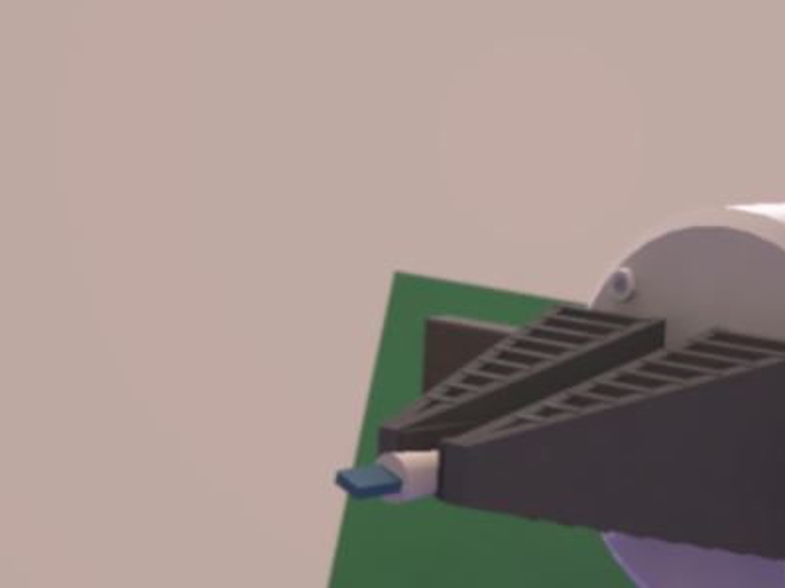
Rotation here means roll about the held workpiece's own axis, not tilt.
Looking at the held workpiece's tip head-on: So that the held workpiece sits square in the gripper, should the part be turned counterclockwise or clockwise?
Counterclockwise
